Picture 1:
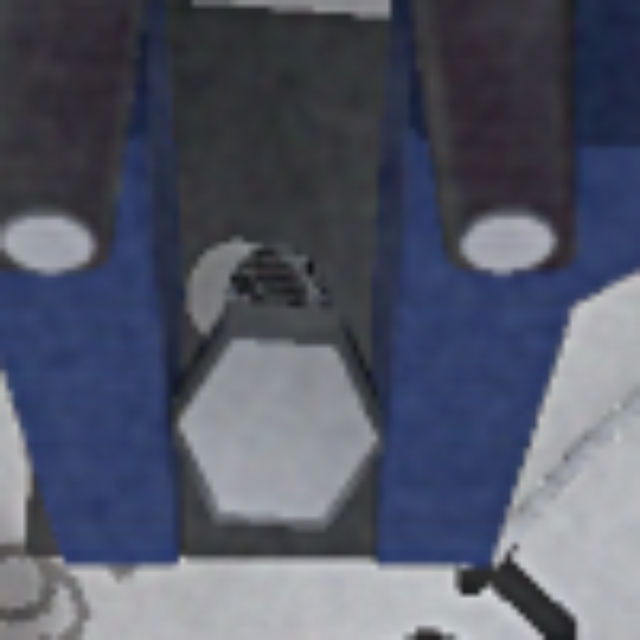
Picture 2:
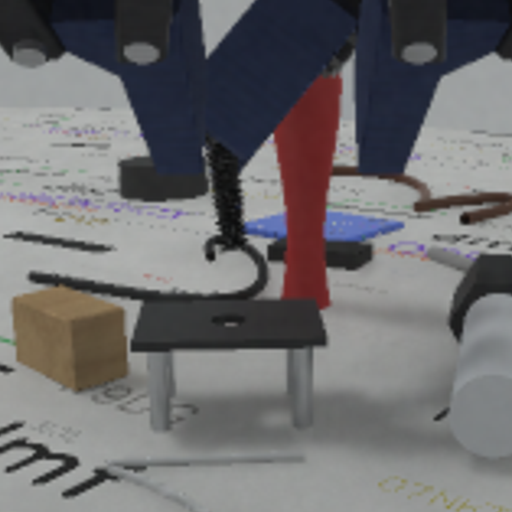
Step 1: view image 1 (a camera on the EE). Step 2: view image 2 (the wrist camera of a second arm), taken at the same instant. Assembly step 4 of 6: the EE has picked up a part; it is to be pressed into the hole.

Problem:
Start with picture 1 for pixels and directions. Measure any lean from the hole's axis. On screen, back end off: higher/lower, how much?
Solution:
Lower, 11°
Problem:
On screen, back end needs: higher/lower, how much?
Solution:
Higher, 11°
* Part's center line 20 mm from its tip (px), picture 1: (277, 355)
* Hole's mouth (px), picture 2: (228, 319)
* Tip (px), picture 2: (234, 250)
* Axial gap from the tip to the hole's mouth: 16.7 mm
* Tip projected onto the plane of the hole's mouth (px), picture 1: (225, 273)
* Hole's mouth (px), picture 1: (237, 294)
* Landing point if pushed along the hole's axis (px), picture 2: (236, 318)
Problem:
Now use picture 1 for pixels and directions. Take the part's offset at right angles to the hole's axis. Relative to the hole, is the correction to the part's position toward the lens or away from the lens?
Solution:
Away from the lens
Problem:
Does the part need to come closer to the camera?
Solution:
No.
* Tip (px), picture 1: (277, 295)
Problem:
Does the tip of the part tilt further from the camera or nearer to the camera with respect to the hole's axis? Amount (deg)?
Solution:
Further, 12°
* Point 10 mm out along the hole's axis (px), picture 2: (228, 279)
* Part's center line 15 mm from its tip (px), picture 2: (226, 187)
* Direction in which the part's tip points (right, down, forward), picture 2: [0.13, 0.99, 0.10]
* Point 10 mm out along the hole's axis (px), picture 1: (267, 308)
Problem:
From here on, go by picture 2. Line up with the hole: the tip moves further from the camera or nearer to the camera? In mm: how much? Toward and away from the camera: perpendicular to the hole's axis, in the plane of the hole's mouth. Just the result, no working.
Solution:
Nearer, 1.1 mm
